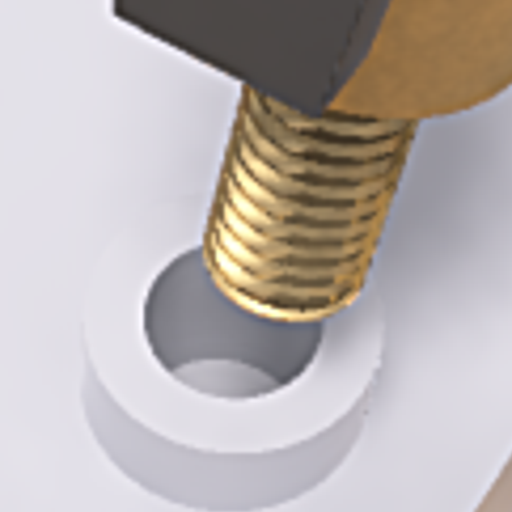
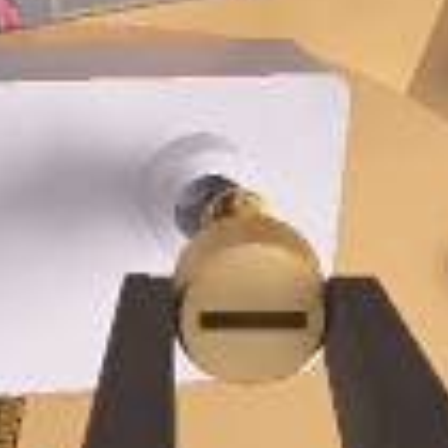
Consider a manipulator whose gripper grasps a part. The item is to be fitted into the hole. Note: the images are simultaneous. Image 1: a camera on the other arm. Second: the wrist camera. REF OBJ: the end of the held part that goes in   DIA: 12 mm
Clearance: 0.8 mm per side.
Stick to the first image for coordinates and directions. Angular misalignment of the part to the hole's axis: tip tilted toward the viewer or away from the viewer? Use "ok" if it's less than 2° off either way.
Toward
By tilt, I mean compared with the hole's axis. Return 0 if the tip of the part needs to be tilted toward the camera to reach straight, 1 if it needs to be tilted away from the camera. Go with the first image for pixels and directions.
1
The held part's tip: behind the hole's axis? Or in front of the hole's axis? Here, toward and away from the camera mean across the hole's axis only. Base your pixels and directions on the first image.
In front
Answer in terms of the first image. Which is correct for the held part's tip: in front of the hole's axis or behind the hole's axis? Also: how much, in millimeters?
In front, 2.5 mm
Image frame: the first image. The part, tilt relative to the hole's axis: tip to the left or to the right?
Left
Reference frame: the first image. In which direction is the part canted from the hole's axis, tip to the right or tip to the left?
Left
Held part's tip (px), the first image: (282, 261)
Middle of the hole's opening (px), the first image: (233, 319)
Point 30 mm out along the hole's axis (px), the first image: (266, 77)
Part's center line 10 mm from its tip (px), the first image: (314, 159)
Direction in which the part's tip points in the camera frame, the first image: [-0.15, 0.50, 0.85]
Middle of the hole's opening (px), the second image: (210, 210)
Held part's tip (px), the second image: (237, 219)
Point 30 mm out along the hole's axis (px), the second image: (260, 284)
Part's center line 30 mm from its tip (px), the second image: (249, 299)
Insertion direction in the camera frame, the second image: [-0.23, -0.35, 0.91]
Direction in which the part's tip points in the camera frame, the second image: [-0.01, -0.34, 0.94]
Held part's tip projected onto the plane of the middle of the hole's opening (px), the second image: (217, 190)
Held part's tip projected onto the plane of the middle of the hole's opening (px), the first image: (268, 353)
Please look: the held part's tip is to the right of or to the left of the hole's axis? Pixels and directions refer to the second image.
Right
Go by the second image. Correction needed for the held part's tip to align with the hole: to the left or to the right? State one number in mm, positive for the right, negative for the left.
-1.2
